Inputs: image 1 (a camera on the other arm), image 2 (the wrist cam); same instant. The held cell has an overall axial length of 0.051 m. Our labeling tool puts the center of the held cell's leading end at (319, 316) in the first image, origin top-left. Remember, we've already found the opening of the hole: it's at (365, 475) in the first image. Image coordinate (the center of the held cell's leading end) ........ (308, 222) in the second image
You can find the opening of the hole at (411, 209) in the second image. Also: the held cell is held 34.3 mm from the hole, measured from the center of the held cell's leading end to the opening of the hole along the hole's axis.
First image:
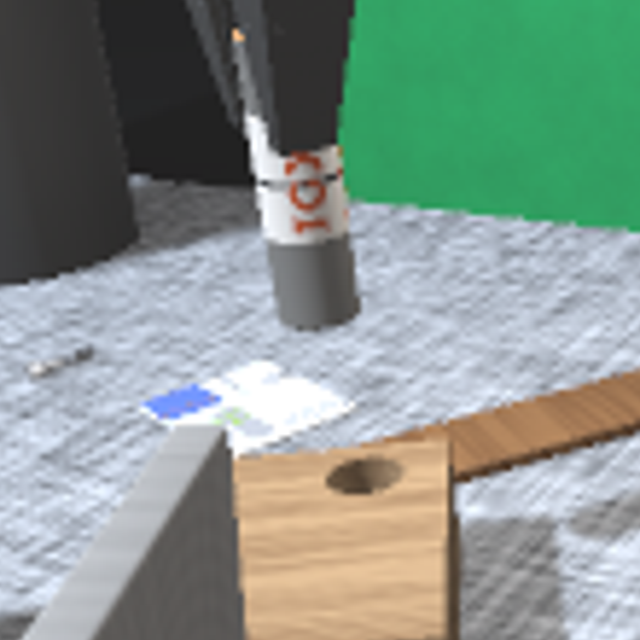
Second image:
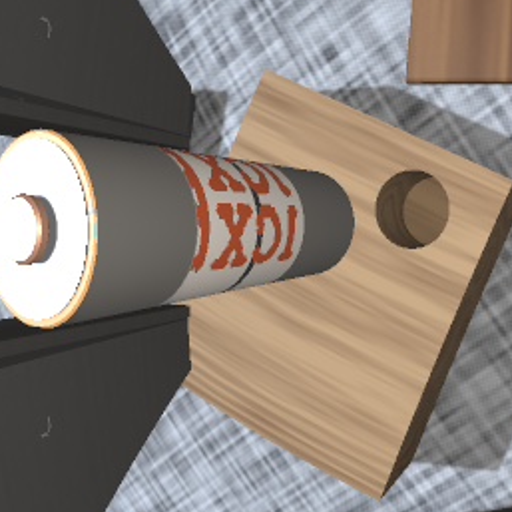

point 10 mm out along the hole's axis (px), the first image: (358, 428)
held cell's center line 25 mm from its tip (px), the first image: (299, 178)
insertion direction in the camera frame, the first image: [0.05, 0.90, 0.43]
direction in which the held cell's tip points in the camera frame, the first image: [0.04, 0.89, 0.44]
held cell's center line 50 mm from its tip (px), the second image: (30, 229)
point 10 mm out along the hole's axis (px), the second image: (395, 207)
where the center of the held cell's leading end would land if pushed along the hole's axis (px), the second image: (387, 223)
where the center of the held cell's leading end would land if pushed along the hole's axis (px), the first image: (346, 488)
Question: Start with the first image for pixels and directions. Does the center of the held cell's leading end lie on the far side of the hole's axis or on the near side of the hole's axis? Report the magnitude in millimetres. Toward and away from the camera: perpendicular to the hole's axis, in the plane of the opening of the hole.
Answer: near side, 4.0 mm
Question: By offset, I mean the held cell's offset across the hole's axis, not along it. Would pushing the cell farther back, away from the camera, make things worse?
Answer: No
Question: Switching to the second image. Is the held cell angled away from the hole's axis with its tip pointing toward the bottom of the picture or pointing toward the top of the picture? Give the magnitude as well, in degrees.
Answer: up, 0.9°
